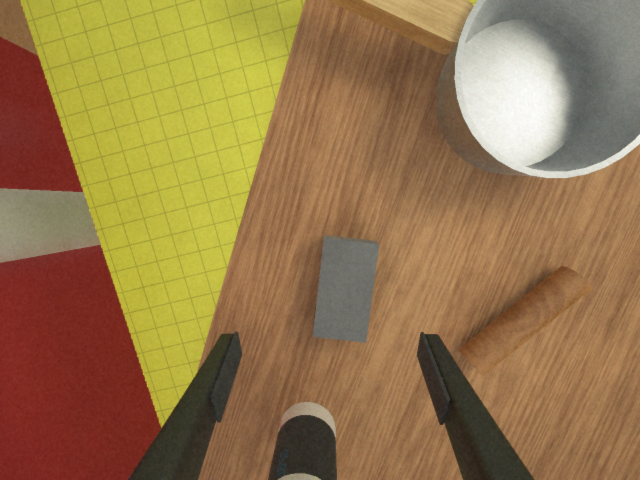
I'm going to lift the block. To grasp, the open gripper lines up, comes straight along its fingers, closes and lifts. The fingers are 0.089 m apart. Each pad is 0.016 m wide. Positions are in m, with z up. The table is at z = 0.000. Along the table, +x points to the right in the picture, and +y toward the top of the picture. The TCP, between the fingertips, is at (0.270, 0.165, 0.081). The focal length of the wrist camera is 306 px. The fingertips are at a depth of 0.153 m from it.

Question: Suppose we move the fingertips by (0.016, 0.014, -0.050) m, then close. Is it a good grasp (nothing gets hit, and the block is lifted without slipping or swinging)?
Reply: No

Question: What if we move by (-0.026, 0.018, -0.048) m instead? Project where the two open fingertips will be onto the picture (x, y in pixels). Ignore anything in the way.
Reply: (220, 282) and (356, 281)

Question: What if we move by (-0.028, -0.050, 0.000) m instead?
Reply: (190, 432) and (360, 433)

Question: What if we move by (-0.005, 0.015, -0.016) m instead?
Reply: (238, 304) and (401, 304)

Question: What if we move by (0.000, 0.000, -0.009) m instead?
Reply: (245, 335) and (413, 335)
